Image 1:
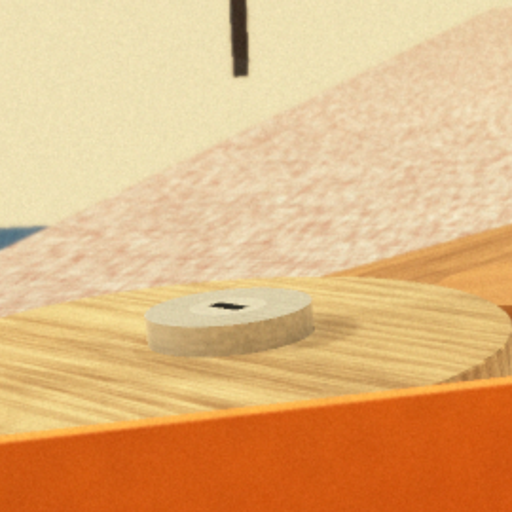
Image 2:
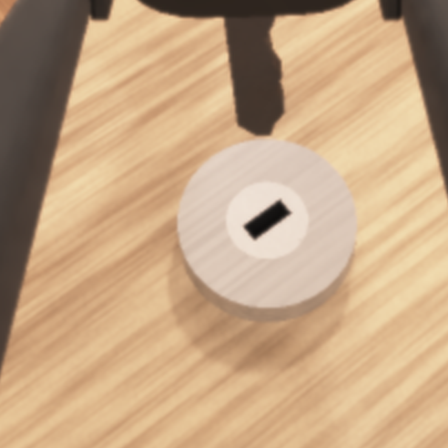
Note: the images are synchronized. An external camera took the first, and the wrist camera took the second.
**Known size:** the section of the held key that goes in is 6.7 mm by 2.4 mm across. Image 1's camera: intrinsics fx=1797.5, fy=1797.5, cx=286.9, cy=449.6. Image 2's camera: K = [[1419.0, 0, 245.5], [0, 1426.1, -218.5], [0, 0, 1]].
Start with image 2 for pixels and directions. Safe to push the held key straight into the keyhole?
No. Tilt the held key's rear end 3° right and 3° away from the camera, pivoting on its leading end. Twist it 37° counterclockwise, as seen from its rear end. Move the held key 0.6 mm right and 5.7 mm away from the camera. Then guide it straight in.
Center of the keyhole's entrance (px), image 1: [228, 306]
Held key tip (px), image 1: [240, 76]
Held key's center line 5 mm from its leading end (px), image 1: [239, 44]
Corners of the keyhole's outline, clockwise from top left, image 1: [206, 306], [220, 302], [250, 306], [236, 310]
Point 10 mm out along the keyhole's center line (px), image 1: [222, 247]
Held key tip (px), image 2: [263, 127]
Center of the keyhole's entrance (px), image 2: [267, 219]
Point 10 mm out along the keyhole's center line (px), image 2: [267, 188]
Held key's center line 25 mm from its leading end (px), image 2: [254, 29]
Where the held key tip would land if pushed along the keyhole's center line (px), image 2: [263, 254]
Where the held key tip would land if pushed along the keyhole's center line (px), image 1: [262, 303]
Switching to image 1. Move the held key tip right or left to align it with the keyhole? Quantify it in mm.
Left, 5.7 mm
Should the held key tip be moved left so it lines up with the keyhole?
Yes
